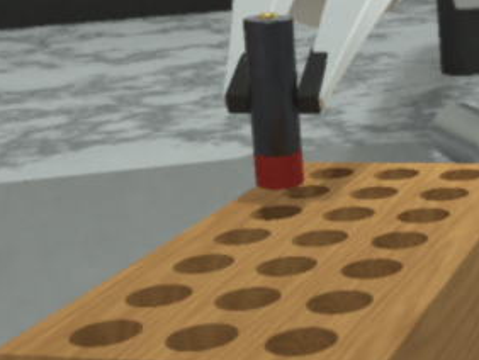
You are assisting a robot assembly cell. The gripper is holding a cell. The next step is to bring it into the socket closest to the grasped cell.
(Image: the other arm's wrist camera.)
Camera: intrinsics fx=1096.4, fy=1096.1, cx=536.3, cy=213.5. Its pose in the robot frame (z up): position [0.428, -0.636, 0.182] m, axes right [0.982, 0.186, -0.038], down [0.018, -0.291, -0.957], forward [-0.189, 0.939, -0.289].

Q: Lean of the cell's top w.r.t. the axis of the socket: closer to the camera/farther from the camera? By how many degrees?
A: closer, 2.1°

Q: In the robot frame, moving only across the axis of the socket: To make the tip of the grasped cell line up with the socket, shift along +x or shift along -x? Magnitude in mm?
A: -x, 1.0 mm

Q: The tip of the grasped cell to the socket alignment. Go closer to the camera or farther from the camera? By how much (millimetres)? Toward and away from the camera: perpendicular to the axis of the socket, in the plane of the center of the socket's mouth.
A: closer, 2.2 mm

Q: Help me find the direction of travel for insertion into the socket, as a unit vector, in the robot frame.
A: [0.00, 0.00, -1.00]

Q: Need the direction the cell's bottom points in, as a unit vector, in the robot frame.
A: [-0.05, 0.02, -1.00]

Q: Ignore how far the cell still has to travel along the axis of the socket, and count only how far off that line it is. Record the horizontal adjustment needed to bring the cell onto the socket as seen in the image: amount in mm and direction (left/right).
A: 2.2 mm left

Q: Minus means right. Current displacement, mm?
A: -2.2 mm

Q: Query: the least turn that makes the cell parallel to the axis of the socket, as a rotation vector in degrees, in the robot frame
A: [-1, -3, 0]

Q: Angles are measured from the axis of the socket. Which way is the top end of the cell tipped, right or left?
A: It's tipped right.

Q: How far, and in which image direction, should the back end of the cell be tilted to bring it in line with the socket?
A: 1.9° to the left
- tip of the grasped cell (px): (280, 183)
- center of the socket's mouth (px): (276, 212)
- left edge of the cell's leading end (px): (255, 185)
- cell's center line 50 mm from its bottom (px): (267, 17)
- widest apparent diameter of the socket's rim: 53 px
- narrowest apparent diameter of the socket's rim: 14 px
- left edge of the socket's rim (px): (249, 215)
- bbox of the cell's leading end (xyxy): [255, 177, 304, 190]
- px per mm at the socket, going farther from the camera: 0.9
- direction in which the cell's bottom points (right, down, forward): [0.00, 0.95, 0.32]
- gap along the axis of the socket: 8.3 mm
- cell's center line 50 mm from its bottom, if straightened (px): (261, 17)
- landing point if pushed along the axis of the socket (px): (283, 209)
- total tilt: 2.8°
